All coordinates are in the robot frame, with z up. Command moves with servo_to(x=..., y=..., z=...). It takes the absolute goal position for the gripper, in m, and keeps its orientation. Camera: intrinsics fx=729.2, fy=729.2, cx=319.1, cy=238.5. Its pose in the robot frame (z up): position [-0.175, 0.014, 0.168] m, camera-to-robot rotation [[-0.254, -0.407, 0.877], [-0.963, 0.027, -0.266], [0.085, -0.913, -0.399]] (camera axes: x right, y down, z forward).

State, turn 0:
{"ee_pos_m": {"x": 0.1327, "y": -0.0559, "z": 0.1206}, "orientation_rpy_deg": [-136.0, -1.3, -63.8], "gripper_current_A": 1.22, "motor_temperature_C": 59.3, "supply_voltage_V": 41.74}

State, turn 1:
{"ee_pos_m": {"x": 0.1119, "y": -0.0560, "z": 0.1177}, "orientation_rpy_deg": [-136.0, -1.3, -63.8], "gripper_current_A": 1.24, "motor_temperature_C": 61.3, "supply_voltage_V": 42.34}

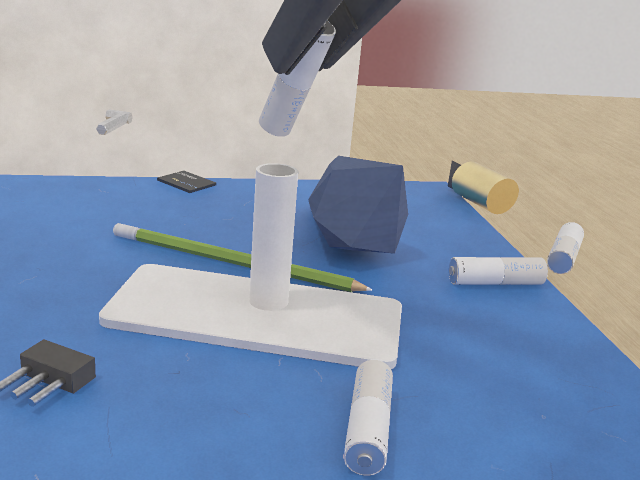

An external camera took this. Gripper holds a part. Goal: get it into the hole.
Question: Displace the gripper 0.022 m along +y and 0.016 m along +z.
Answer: servo_to(x=0.1119, y=-0.0340, z=0.1337)
